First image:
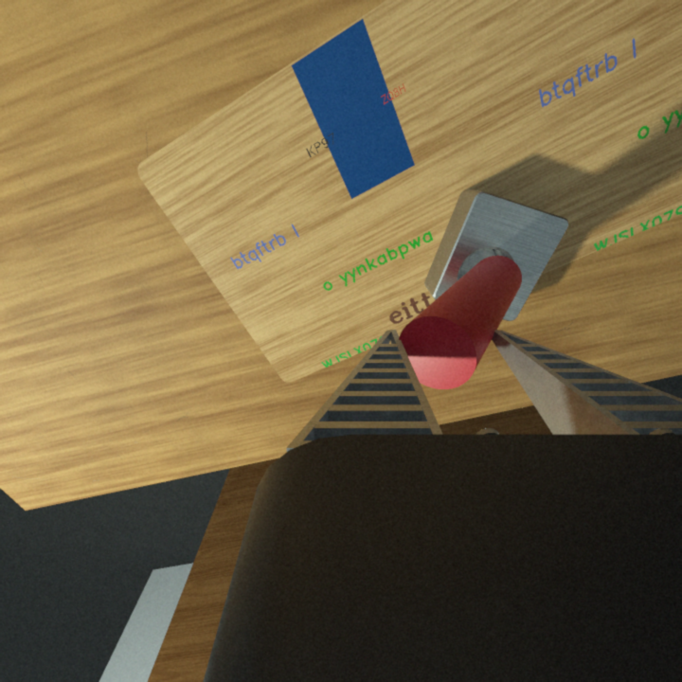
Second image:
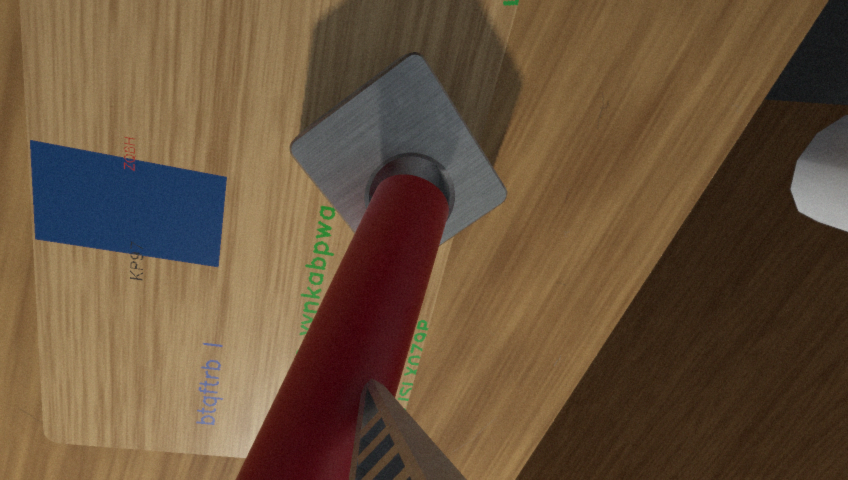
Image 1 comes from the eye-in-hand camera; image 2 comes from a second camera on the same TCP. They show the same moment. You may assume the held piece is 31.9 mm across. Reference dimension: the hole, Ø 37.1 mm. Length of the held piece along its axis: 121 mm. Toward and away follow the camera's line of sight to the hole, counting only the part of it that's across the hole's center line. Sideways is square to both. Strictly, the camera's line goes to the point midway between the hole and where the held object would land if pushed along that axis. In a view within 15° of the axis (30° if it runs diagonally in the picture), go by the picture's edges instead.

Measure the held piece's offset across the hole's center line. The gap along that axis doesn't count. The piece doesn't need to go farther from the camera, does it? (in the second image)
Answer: Yes, it does.
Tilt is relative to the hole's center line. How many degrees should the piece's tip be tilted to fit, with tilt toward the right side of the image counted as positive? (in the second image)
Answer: -28°
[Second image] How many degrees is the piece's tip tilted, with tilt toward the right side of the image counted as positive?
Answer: 28°
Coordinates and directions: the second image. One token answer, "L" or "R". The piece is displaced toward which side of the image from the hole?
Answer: L
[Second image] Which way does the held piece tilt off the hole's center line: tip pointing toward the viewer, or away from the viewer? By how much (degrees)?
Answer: toward, 17°
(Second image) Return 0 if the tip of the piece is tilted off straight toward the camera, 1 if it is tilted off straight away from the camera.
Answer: 0
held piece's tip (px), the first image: (495, 279)
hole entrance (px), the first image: (486, 275)
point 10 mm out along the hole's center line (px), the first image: (491, 279)
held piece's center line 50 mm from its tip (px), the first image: (477, 301)
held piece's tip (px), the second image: (411, 205)
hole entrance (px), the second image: (410, 198)
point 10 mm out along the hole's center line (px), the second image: (412, 204)
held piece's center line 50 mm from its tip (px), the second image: (374, 300)
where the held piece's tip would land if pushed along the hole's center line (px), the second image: (407, 195)
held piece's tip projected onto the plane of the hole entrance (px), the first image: (486, 273)
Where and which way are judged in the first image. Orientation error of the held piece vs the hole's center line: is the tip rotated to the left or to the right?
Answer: right
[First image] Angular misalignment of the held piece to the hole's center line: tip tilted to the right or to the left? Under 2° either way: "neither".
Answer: right
